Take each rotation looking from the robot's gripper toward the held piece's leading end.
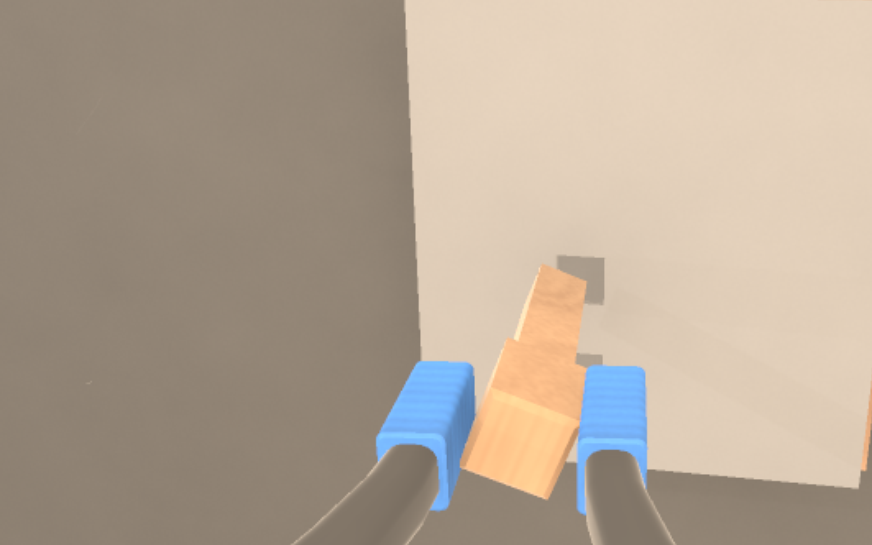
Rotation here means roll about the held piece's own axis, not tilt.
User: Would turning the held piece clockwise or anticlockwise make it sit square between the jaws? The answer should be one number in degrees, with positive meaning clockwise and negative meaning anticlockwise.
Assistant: -22
